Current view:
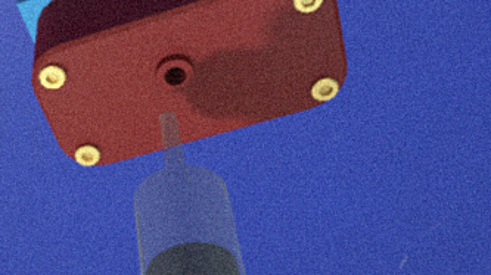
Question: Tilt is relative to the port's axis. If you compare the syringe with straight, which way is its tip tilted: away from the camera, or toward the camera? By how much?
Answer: Toward the camera, 7 degrees

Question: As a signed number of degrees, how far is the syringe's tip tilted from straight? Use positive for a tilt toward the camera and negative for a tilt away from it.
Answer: +7°

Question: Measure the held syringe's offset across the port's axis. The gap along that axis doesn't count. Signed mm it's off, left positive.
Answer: 2.7 mm

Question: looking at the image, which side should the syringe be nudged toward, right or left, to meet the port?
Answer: right

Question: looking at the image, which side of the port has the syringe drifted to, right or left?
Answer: left

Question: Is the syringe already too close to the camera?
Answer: No

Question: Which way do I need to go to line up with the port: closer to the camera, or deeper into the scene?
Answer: Closer to the camera.
